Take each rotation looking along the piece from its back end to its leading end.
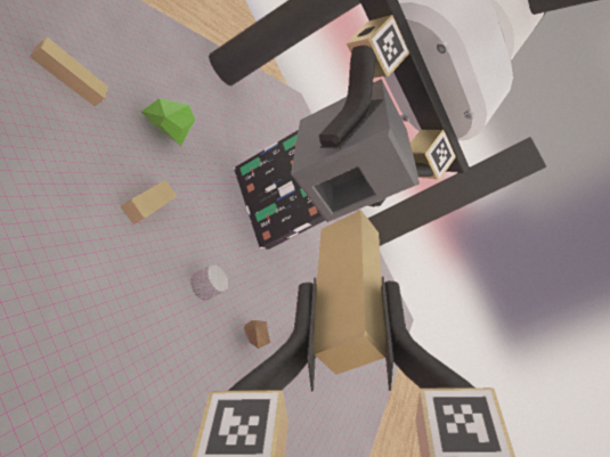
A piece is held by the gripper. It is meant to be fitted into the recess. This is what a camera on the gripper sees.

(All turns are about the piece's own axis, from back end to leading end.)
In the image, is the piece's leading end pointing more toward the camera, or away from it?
Away
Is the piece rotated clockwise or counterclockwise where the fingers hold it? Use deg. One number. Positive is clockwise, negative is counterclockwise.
-31
